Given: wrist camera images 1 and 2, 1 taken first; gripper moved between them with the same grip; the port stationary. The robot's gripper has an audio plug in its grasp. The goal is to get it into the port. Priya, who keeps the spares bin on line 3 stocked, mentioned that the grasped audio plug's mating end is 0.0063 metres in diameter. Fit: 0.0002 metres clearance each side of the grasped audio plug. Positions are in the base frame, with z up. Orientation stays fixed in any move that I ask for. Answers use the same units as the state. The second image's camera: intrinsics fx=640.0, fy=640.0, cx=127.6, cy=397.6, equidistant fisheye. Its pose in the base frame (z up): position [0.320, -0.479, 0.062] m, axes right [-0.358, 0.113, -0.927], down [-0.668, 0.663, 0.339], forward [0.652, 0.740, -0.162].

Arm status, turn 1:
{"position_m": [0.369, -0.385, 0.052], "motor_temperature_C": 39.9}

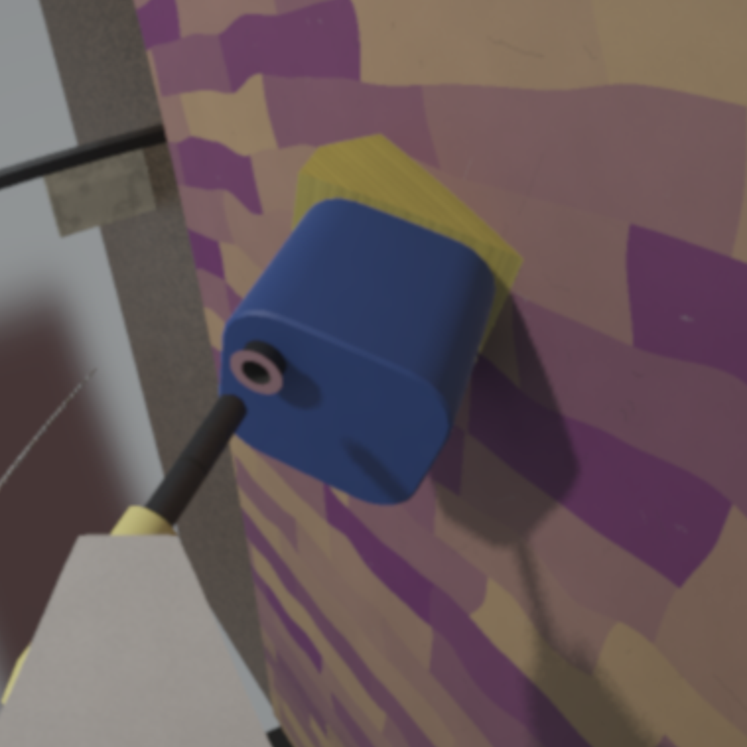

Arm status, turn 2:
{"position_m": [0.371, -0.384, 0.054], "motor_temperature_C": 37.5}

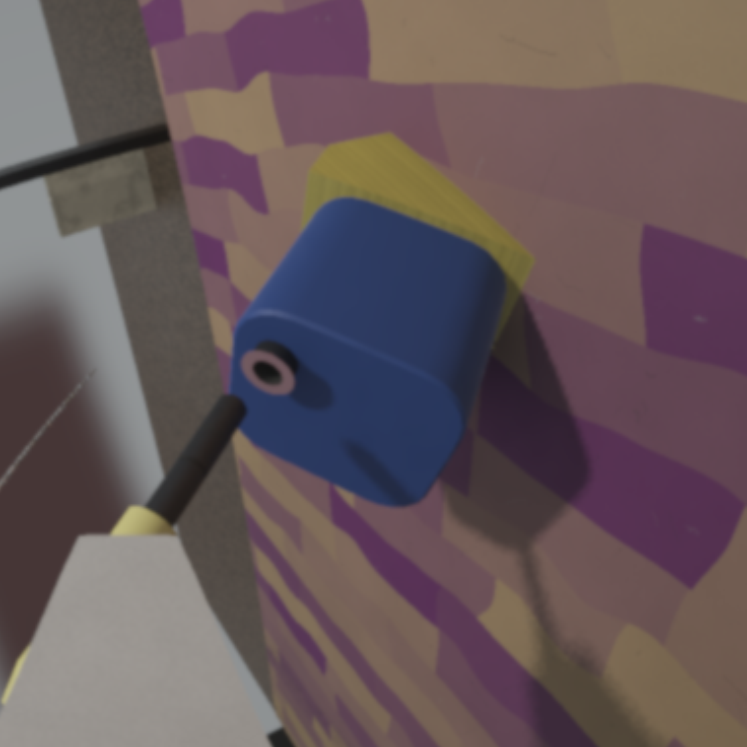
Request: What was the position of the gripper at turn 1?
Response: [0.369, -0.385, 0.052]
